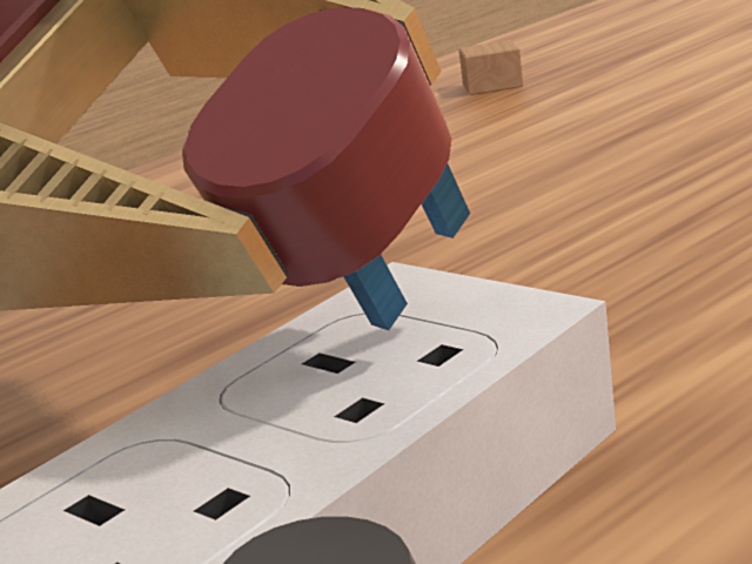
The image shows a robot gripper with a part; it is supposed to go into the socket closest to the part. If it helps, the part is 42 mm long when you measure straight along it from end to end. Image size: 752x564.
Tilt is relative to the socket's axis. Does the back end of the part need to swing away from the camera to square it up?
Yes

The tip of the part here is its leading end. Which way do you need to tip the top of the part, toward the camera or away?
away

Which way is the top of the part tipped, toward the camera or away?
toward

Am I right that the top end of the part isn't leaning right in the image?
Yes

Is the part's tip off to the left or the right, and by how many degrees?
The right, 15°

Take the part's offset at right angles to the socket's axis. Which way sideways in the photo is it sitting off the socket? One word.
right

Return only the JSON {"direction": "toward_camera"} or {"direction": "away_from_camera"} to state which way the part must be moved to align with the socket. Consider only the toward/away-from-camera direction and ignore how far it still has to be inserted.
{"direction": "toward_camera"}

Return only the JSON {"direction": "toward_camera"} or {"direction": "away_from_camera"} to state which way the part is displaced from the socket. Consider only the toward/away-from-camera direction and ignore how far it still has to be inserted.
{"direction": "away_from_camera"}

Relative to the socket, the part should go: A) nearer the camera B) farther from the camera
A
